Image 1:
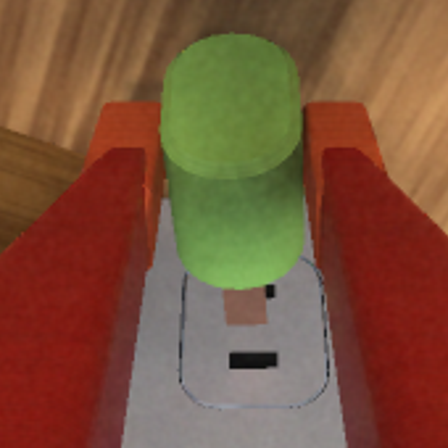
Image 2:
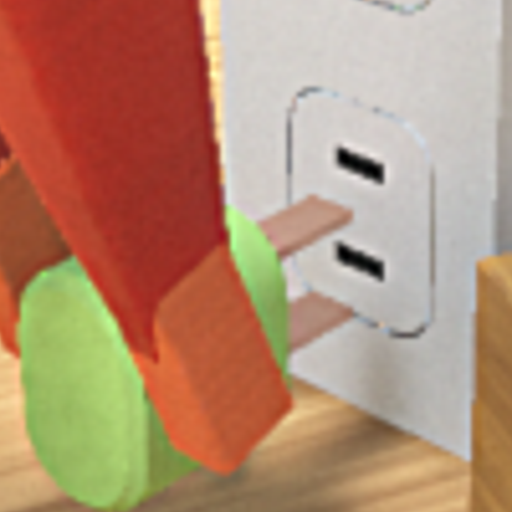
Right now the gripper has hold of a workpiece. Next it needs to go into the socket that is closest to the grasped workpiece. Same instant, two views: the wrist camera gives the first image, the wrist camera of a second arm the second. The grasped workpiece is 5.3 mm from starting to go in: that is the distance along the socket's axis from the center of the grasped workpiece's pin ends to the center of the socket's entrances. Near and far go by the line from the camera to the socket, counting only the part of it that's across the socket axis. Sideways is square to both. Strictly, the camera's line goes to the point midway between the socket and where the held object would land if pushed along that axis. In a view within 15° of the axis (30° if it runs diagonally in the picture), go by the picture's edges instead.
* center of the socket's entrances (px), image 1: (253, 324)
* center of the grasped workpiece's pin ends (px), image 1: (246, 287)
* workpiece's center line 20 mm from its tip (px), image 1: (239, 204)
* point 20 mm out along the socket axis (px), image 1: (251, 243)
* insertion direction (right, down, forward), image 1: [0.02, 0.80, 0.61]
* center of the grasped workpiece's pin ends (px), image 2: (334, 255)
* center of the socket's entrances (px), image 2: (359, 213)
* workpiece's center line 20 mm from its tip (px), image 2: (217, 319)
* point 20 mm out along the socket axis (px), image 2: (239, 273)
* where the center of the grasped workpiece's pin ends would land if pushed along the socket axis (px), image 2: (365, 239)
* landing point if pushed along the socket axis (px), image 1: (246, 308)
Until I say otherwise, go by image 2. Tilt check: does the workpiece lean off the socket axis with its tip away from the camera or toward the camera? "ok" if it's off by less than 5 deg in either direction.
ok
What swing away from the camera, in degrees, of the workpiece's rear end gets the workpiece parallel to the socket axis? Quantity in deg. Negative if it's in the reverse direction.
2
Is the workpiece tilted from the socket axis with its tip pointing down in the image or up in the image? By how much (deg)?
1 deg up
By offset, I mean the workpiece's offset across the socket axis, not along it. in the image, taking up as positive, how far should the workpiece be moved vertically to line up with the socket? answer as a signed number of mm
+3 mm
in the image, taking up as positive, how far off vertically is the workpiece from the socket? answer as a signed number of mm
-3 mm
